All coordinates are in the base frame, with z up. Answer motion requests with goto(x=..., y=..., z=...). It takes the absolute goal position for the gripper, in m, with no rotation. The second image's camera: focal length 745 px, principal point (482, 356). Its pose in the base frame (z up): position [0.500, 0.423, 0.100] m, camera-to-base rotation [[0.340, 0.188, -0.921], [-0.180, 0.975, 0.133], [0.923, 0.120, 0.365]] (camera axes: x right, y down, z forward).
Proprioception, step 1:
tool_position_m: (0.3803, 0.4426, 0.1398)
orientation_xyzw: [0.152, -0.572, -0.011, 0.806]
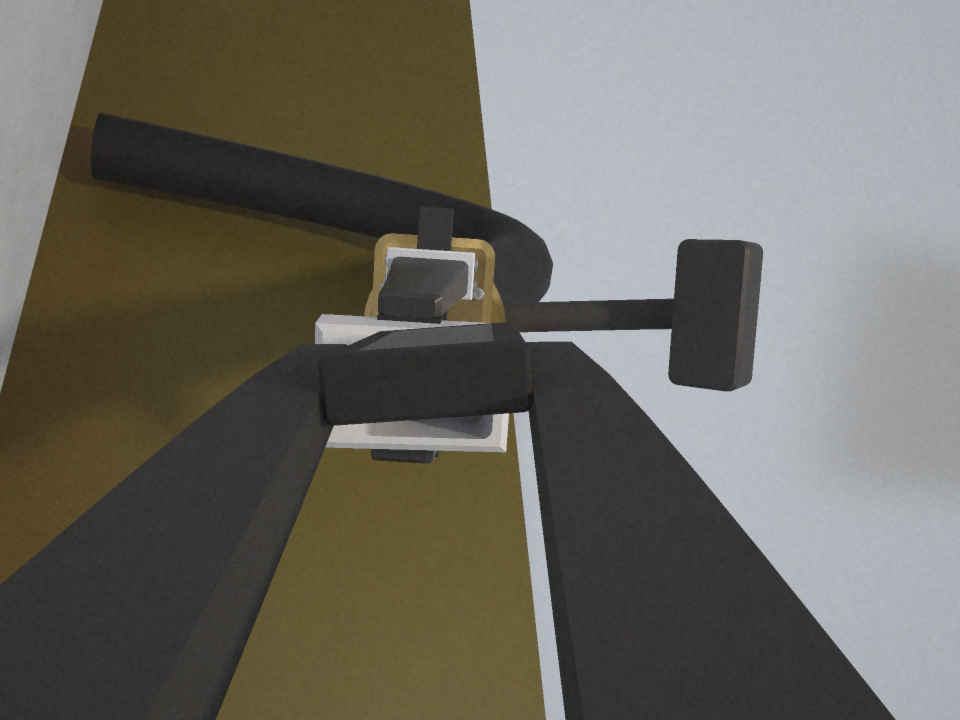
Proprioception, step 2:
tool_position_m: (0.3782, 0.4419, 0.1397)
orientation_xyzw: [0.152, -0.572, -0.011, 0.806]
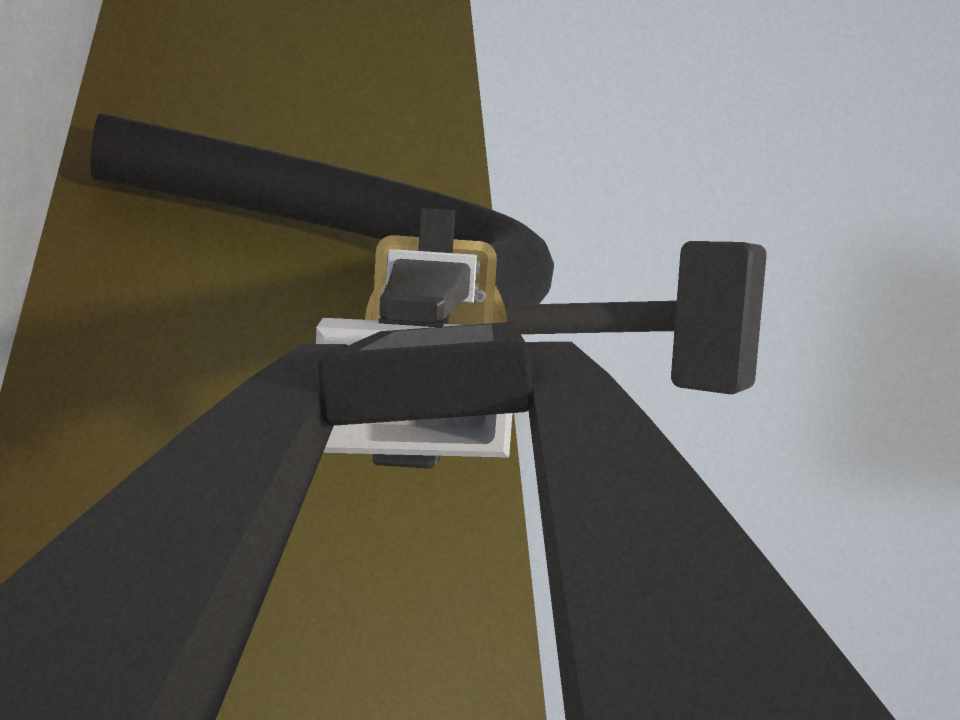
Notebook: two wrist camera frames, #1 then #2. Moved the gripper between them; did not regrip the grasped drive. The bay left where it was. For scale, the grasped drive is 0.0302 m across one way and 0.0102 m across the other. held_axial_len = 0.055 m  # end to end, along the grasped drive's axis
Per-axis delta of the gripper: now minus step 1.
(-0.0021, -0.0007, -0.0001)

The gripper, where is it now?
(0.3782, 0.4419, 0.1397)
